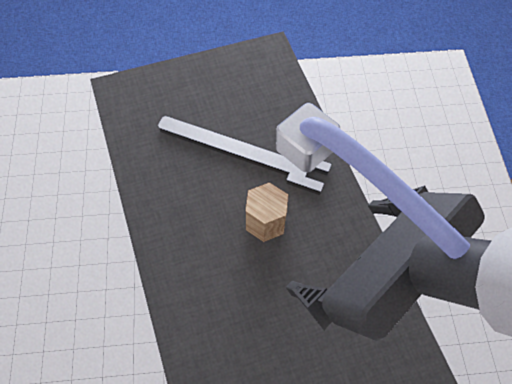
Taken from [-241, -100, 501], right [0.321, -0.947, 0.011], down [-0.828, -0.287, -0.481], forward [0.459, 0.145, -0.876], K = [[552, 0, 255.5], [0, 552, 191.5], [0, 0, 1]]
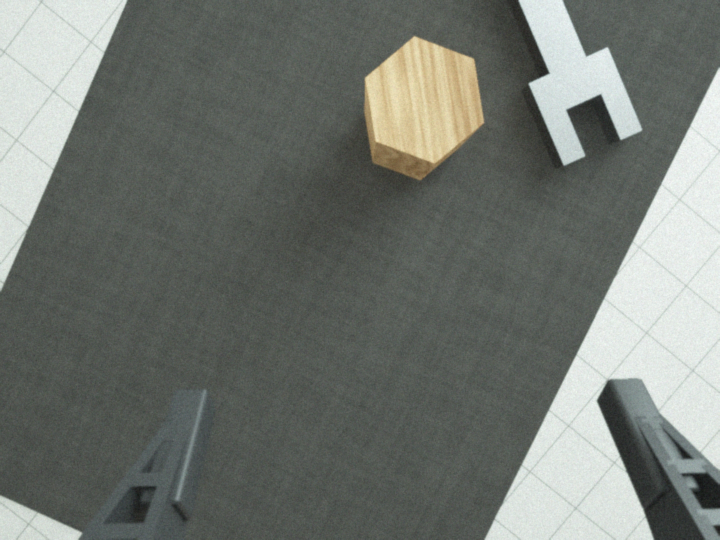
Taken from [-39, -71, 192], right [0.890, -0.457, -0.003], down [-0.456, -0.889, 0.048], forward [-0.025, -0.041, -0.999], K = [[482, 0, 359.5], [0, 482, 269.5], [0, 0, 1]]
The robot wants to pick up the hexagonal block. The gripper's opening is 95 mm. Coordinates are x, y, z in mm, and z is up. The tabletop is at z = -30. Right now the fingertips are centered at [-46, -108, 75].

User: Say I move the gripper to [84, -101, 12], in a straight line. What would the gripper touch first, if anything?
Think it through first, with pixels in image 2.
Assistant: Path of the gripper's tip: [406, 394] to [696, 167]
Height above the table: 105 mm to 42 mm
Nothing is in the way.
Answer: Nothing

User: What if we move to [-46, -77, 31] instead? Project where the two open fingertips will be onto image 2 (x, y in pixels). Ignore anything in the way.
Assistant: [210, 276] and [494, 268]

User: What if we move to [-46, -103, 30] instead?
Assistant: [246, 344] and [527, 337]

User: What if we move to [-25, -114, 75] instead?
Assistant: [299, 382] and [688, 372]

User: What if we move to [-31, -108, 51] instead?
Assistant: [283, 350] and [606, 342]

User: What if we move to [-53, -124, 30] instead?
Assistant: [258, 406] and [537, 399]

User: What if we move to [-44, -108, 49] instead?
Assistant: [244, 369] and [562, 361]

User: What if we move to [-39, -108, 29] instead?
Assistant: [272, 347] and [551, 340]
